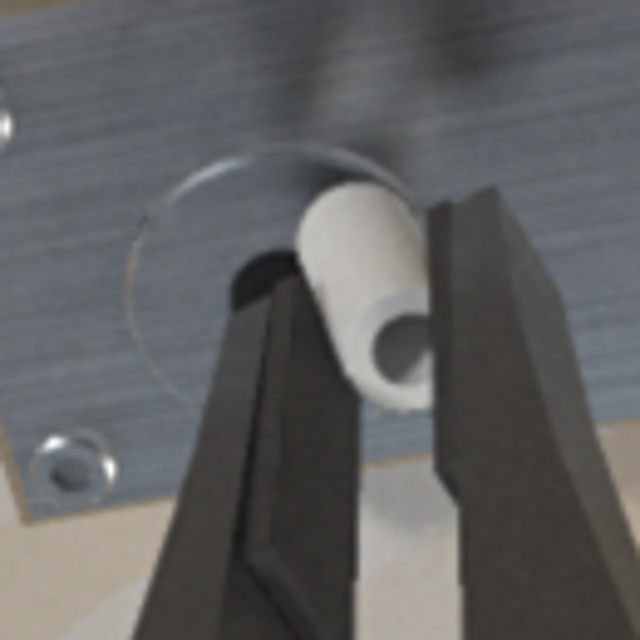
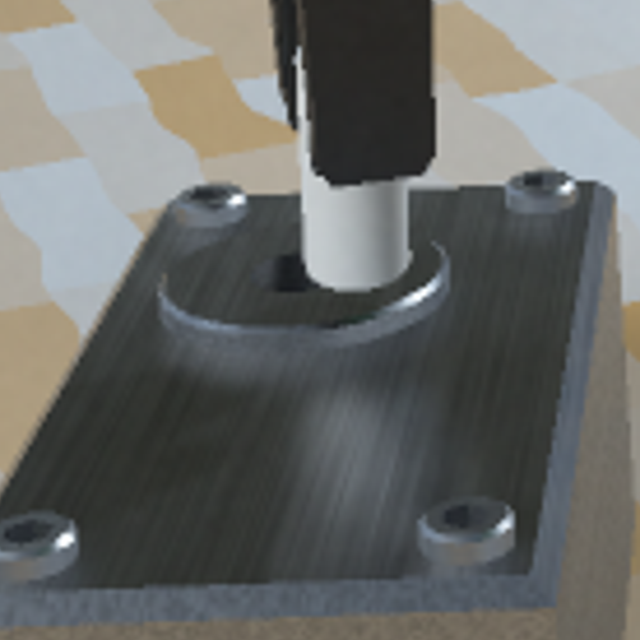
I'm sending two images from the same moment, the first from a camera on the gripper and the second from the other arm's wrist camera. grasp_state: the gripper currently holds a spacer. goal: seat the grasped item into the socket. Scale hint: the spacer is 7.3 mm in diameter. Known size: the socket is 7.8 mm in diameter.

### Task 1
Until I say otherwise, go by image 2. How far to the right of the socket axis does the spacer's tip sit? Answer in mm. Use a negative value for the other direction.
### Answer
3.8
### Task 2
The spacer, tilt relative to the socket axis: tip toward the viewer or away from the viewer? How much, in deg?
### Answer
12 degrees away
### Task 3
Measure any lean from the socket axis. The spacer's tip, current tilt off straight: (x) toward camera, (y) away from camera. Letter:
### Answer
y
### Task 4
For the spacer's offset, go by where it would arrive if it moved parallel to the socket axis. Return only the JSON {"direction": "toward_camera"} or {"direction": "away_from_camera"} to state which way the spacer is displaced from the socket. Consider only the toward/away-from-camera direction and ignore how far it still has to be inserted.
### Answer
{"direction": "toward_camera"}
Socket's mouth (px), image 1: (287,300)
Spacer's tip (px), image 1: (356,239)
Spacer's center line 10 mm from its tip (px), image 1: (386,300)
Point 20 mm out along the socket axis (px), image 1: (271,477)
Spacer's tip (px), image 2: (357,261)
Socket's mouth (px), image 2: (304,270)
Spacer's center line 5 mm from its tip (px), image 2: (355,200)
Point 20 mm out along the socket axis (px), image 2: (281,7)
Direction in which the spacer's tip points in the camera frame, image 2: [-0.01, 0.92, 0.39]
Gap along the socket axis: 2.8 mm
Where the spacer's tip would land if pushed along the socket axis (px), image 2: (360,298)
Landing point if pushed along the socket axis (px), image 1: (357,219)
